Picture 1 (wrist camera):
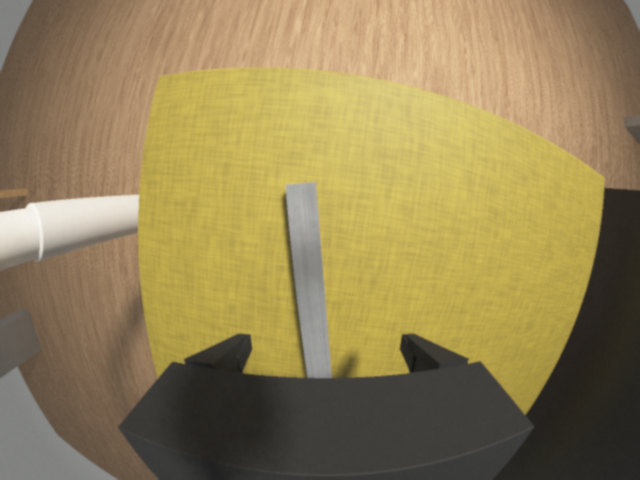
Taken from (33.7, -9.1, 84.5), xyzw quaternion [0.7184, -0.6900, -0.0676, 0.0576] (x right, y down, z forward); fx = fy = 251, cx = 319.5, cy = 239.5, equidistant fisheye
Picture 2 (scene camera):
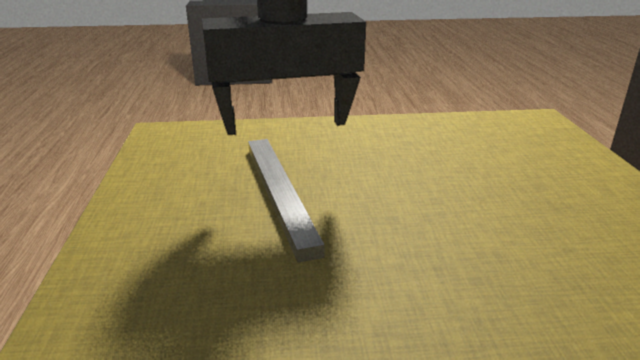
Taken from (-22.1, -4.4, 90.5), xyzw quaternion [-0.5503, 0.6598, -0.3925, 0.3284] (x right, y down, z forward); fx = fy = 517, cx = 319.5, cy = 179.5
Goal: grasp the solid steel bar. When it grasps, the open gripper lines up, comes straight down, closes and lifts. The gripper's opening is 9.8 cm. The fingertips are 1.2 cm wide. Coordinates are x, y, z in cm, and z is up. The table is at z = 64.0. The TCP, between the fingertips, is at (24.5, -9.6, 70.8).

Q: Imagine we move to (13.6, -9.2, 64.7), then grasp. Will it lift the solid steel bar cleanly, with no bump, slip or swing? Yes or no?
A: No

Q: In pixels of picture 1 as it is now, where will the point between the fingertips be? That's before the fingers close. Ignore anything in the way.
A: (317, 394)

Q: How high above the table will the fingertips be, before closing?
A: 0.7 cm
